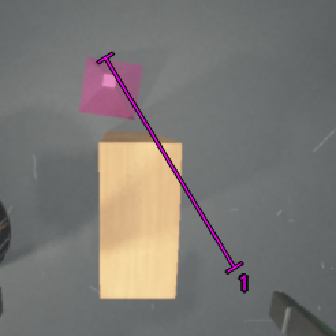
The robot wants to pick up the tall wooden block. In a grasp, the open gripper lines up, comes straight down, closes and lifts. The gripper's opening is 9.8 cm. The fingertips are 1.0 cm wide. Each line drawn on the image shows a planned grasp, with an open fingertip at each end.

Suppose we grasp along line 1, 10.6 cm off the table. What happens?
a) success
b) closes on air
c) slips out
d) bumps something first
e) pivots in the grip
c
